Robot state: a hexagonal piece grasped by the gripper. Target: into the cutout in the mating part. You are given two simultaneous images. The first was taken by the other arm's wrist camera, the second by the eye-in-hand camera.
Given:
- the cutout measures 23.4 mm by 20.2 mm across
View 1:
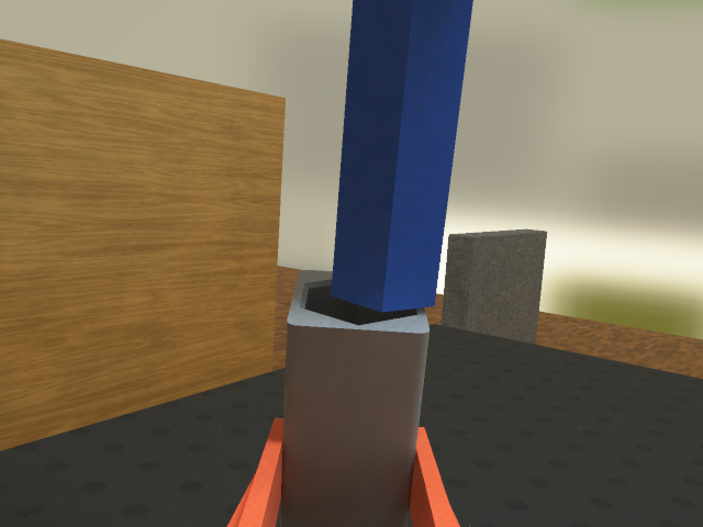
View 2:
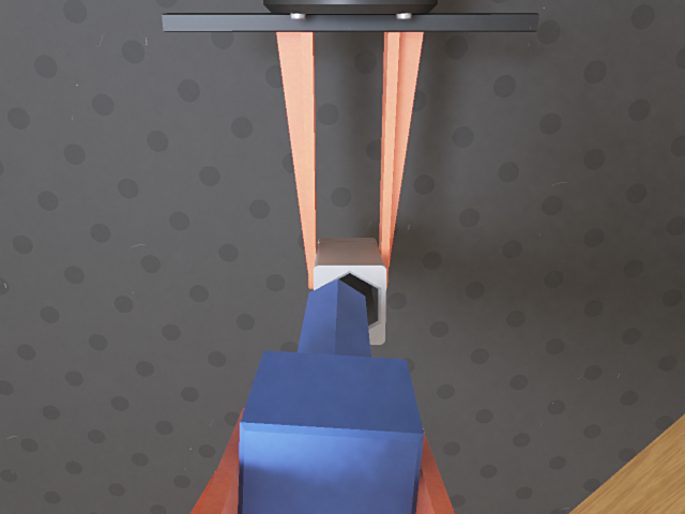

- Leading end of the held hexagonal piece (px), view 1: (383, 291)
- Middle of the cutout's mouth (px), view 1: (358, 298)
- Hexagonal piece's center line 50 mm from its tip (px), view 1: (410, 21)
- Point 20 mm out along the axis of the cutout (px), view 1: (365, 198)
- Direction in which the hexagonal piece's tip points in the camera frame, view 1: [-0.08, 0.95, 0.30]
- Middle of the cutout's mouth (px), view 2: (349, 305)
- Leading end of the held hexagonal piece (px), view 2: (336, 309)
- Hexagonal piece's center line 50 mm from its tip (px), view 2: (333, 367)
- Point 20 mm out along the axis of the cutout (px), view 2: (351, 323)
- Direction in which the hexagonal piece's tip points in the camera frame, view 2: [0.02, -0.24, 0.97]
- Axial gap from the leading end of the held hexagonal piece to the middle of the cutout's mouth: 1.3 mm
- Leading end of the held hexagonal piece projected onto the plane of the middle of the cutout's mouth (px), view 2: (336, 308)
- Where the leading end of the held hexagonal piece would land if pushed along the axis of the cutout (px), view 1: (382, 297)
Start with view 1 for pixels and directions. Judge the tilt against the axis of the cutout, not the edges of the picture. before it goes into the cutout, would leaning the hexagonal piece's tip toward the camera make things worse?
yes
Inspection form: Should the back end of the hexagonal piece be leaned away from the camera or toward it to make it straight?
The back end should be leaned 2° toward the camera.
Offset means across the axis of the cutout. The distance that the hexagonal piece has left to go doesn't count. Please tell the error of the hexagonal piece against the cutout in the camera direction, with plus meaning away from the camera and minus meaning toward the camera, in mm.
+1.4 mm
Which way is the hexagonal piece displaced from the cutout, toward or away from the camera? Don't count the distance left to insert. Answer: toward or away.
away
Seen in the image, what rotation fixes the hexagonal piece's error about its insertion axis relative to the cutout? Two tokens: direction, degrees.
anticlockwise 3
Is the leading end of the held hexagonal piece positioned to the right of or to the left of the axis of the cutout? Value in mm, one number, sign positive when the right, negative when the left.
4.7
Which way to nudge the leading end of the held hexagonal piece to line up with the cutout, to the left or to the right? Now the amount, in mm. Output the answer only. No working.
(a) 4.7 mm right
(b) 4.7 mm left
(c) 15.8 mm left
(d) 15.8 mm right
b
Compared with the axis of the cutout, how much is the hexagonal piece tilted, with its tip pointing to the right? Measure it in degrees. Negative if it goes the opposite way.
-1
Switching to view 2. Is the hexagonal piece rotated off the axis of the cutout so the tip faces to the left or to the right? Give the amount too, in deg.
Right, 1°
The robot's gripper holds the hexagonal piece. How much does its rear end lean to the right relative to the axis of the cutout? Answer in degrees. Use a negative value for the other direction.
-1
